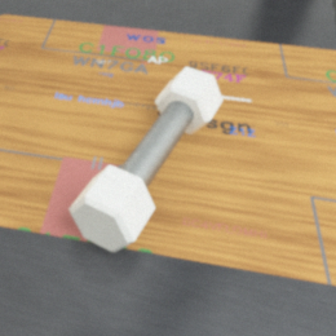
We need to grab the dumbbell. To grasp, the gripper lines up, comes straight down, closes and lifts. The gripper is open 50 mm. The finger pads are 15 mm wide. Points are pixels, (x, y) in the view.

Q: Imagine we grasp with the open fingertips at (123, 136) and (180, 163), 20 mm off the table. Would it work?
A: Yes.
